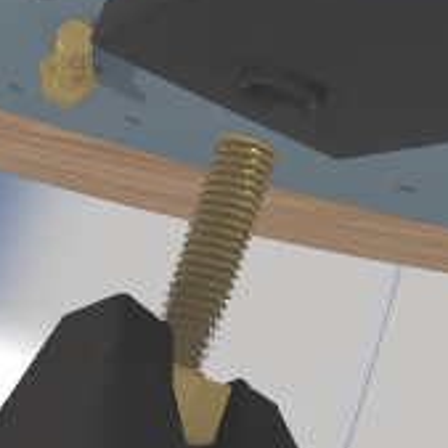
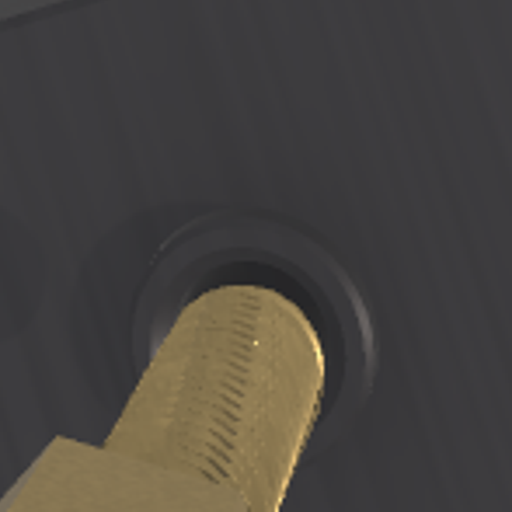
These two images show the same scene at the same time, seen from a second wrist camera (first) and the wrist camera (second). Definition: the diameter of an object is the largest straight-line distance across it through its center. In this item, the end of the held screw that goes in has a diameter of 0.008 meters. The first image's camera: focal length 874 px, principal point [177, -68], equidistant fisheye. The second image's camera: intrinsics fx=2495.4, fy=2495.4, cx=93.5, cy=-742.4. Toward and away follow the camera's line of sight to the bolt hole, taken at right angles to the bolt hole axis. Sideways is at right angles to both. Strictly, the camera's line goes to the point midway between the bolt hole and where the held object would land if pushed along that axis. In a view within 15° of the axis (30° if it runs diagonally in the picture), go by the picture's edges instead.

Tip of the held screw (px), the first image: [248, 144]
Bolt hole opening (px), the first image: [277, 100]
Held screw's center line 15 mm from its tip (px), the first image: [211, 257]
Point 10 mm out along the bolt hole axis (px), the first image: [254, 173]
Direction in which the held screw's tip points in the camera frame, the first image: [0.32, -0.84, 0.45]
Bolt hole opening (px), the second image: [247, 349]
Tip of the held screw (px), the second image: [246, 364]
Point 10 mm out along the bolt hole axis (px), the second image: [212, 419]
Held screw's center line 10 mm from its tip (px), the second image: [209, 440]
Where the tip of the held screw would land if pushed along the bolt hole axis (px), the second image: [268, 321]
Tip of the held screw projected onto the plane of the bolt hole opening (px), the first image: [263, 97]
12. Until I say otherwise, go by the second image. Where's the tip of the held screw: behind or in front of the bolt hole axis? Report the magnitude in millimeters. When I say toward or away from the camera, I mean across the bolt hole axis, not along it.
In front, 1.8 mm
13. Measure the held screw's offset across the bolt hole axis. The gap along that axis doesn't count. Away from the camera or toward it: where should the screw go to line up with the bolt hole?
Away from it
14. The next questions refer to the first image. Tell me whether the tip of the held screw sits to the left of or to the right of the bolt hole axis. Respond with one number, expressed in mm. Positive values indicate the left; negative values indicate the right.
1.8
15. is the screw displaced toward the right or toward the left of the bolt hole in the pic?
toward the left
